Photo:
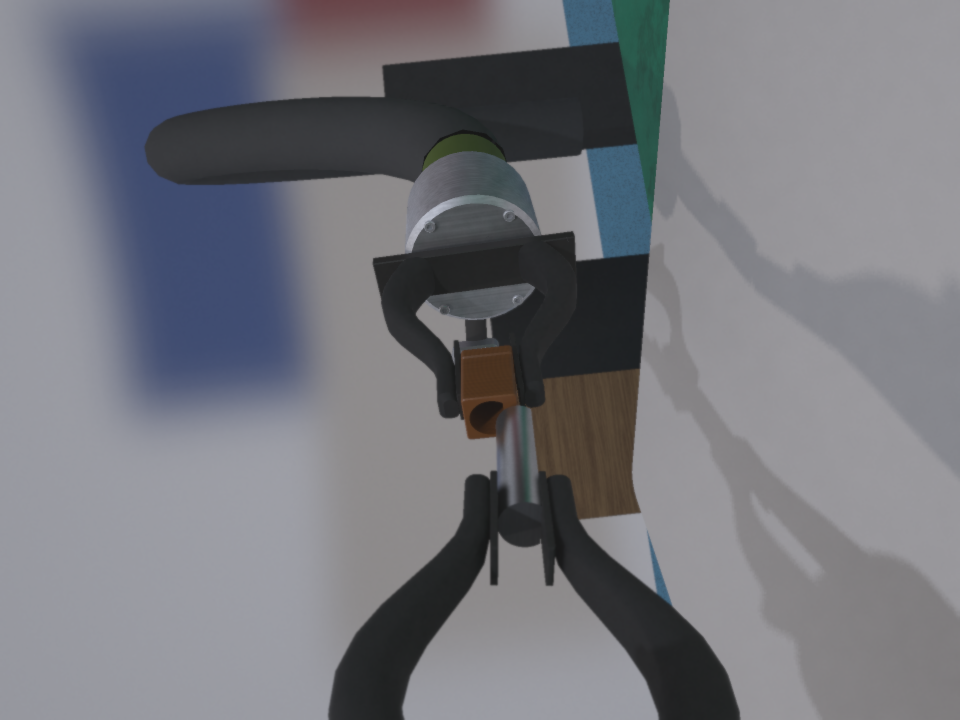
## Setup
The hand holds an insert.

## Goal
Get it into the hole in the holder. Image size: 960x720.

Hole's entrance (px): (491, 418)
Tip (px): (517, 425)
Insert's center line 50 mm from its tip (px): (525, 522)
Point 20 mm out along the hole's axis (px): (494, 462)
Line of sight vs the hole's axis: 42°
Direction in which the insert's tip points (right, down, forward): [0.01, -0.41, 0.91]
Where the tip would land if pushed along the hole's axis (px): (517, 418)
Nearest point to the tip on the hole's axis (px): (491, 424)
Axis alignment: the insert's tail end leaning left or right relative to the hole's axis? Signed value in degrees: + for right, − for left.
-1
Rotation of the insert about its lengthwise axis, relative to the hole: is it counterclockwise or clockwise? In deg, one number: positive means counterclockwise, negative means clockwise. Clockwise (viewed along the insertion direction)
-7
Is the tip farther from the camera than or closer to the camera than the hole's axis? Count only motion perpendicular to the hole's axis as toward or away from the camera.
Farther
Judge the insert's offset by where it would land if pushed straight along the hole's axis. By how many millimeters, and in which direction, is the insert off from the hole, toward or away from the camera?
1 mm away from the camera
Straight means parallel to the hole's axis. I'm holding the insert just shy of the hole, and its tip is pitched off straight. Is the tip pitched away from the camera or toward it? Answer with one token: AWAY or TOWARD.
AWAY
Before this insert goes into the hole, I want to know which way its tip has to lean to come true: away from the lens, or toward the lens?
Toward the lens
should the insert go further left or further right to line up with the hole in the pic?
further left
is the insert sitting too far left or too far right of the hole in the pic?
too far right
